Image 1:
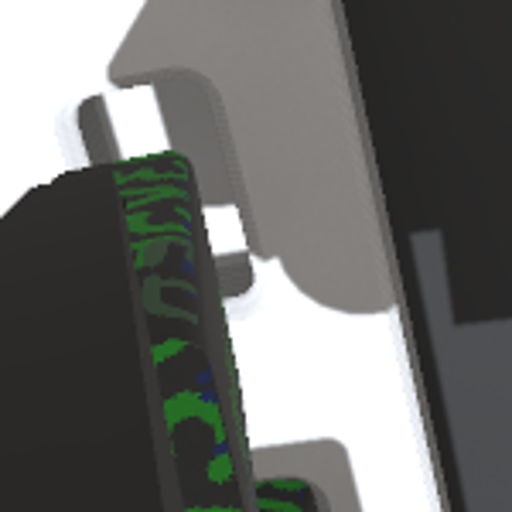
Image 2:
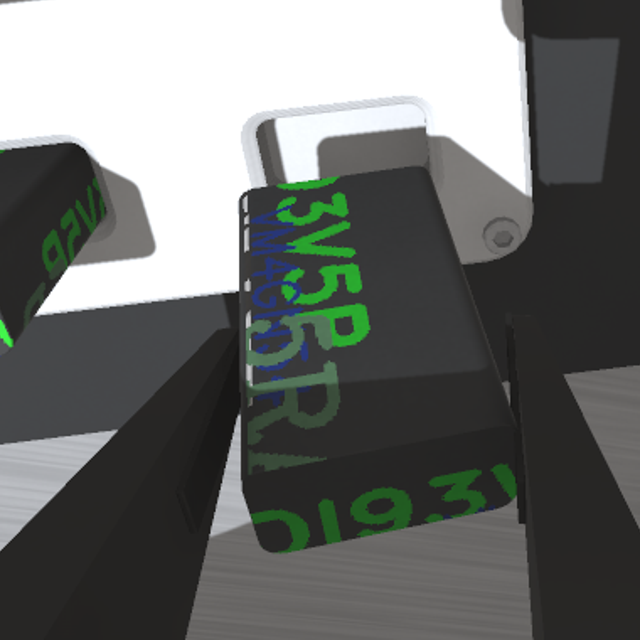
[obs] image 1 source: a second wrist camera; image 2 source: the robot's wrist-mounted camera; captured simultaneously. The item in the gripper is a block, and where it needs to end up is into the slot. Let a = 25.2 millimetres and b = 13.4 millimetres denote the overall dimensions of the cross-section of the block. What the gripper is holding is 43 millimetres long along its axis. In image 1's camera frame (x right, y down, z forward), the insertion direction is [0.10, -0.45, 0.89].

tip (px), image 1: [146, 290]
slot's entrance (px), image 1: [164, 207]
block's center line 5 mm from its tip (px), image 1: [145, 310]
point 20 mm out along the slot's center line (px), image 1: [128, 304]
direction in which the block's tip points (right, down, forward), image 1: [-0.07, -0.30, 0.95]
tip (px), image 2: [340, 217]
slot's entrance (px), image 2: [344, 159]
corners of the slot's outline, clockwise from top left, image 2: [250, 125], [423, 105], [433, 191], [269, 210]
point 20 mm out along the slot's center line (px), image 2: [338, 216]
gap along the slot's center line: 17.7 mm
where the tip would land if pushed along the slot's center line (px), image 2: [345, 167]
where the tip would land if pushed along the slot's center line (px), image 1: [176, 206]
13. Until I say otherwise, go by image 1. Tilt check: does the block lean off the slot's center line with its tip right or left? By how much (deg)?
left, 5.9°
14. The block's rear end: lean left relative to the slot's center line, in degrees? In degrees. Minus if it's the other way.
-5.9
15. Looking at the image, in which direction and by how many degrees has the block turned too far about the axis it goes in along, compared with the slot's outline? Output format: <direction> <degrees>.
clockwise 2.2
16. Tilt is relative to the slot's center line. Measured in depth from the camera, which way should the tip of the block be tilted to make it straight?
Toward the camera
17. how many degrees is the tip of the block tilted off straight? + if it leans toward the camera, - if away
-12.0°
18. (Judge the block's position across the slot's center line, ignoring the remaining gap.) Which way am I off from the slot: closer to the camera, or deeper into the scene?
Closer to the camera.
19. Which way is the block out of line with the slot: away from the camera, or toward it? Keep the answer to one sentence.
It is out of line toward the camera.
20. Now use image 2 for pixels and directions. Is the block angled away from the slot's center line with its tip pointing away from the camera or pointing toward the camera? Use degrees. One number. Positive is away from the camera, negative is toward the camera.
-9.6
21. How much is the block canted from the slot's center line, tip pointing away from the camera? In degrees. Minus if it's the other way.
-9.6
